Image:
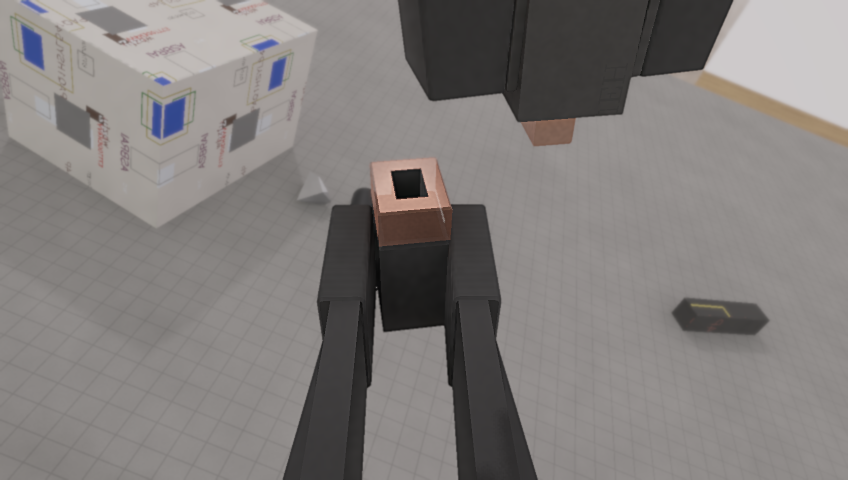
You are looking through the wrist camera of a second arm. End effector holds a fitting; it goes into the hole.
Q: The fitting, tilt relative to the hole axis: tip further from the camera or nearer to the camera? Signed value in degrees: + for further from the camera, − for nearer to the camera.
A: -3
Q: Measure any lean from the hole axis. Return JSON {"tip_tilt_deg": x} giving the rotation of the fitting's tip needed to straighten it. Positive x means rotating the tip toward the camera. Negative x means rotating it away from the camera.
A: {"tip_tilt_deg": -3}
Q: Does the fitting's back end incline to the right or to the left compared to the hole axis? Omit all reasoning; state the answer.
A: left
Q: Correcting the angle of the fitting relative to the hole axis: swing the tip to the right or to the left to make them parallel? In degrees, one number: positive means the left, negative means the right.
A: 2
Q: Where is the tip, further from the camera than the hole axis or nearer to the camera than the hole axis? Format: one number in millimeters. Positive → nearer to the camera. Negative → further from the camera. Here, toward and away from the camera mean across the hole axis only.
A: 13.4
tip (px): (543, 131)
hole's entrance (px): (409, 183)
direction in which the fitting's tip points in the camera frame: [0.02, 0.78, 0.63]
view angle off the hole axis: 53°
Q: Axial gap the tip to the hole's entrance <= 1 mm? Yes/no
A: no
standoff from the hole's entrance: 21.1 mm
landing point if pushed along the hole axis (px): (523, 241)
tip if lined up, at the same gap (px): (409, 77)
